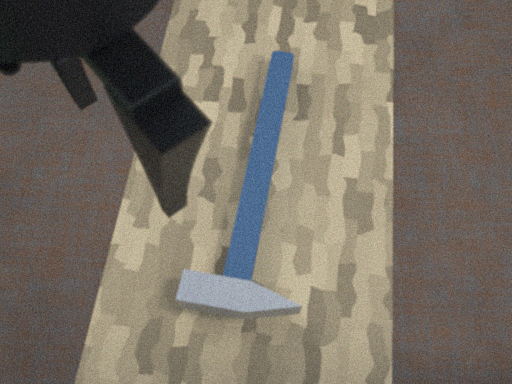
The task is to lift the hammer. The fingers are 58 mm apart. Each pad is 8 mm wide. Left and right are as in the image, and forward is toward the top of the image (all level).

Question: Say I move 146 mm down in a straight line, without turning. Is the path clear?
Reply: Yes
